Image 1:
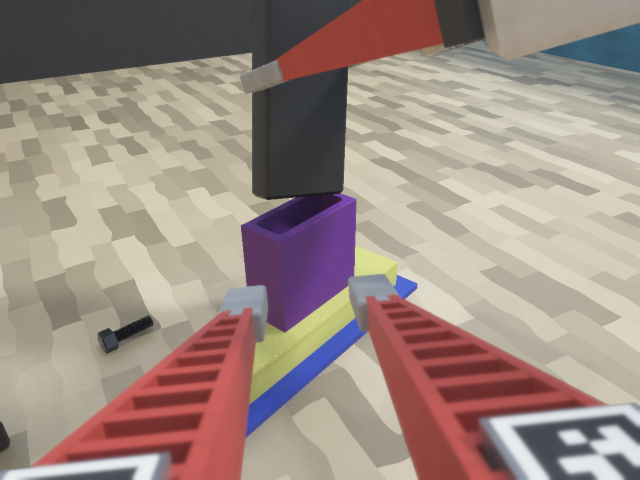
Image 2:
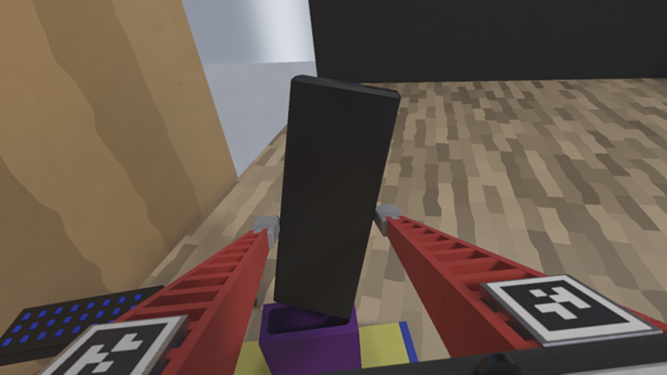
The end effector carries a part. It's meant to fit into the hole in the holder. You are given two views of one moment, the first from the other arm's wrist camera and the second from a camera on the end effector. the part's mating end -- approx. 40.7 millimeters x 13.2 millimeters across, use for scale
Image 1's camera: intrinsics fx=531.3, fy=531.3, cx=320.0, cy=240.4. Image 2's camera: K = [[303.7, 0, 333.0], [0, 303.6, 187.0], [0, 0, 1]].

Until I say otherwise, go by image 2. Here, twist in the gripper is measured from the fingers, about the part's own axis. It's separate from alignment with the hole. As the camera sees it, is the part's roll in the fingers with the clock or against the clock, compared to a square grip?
with the clock

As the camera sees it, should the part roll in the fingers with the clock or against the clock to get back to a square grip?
against the clock

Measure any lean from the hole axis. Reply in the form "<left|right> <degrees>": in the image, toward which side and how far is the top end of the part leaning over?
right 15

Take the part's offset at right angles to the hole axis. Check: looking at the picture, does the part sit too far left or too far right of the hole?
Too far right

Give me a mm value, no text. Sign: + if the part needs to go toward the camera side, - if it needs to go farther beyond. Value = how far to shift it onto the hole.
3.4

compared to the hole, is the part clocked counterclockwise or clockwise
clockwise

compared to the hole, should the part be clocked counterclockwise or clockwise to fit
counterclockwise

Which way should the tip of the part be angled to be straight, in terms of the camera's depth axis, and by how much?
Away from the camera, 7°
